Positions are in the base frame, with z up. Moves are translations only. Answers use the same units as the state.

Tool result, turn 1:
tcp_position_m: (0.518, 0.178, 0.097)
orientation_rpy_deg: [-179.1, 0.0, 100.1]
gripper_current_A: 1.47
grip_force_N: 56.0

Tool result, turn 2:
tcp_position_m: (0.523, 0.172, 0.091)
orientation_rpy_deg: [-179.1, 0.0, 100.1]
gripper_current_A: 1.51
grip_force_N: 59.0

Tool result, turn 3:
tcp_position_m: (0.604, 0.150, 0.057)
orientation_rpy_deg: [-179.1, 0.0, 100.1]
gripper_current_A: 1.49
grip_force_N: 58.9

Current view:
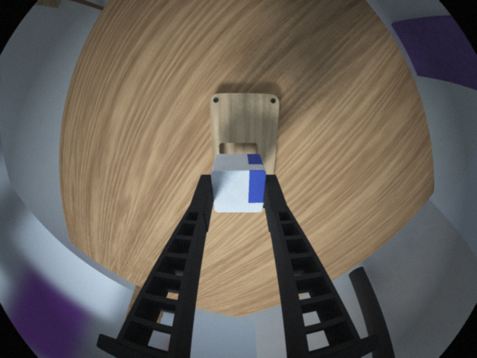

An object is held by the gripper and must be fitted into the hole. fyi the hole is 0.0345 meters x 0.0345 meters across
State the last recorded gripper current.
1.49 A
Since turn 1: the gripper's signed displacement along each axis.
(0.086, -0.028, -0.040)
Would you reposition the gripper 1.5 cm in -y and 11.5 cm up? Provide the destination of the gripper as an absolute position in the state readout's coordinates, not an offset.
(0.604, 0.135, 0.172)
